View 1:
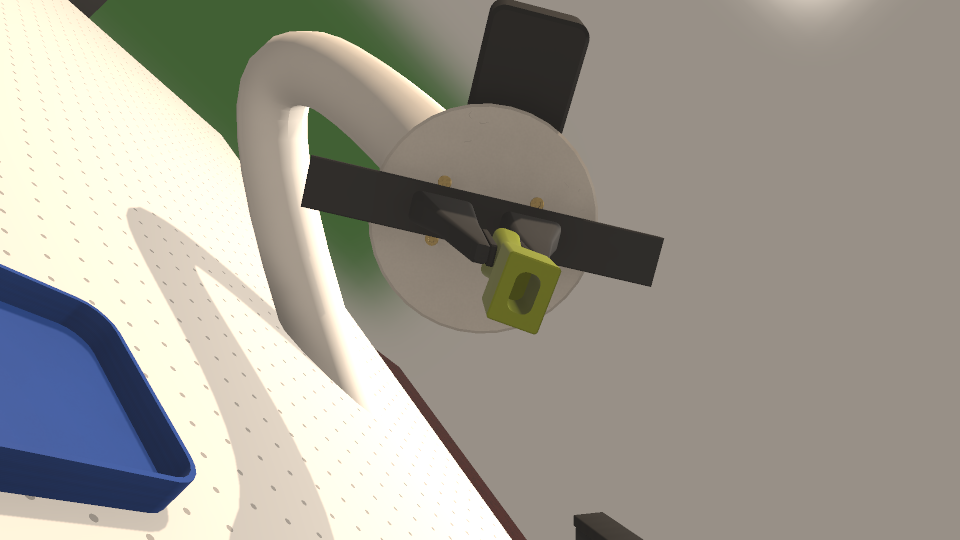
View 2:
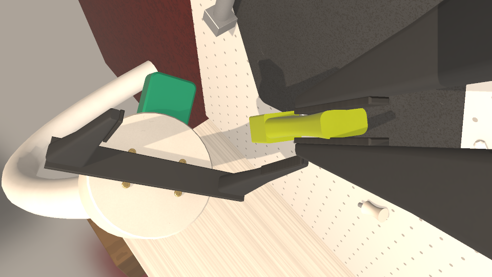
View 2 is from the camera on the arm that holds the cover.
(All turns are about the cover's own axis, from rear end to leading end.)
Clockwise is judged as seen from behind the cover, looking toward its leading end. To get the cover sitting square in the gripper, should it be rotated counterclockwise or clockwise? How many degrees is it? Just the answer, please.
Clockwise, 7.1°
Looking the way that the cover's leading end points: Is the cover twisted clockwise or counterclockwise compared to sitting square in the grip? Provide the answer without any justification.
Counterclockwise
